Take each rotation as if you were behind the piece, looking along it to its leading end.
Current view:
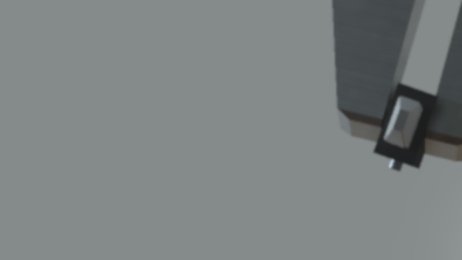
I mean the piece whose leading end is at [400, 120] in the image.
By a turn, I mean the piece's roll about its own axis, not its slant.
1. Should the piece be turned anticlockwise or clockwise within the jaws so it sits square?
Clockwise

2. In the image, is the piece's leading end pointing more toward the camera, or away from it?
Toward
